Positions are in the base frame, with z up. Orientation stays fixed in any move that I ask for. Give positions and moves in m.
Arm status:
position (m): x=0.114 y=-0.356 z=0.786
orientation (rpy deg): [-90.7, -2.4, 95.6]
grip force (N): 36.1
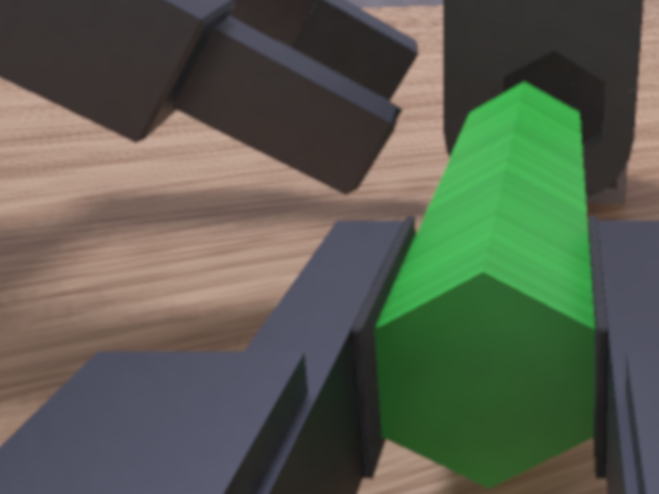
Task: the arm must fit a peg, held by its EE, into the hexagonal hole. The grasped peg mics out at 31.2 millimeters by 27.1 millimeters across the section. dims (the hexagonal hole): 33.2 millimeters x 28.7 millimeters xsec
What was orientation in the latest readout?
[-90.7, -2.4, 95.6]
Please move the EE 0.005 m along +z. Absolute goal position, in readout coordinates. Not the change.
x=0.114 y=-0.356 z=0.791
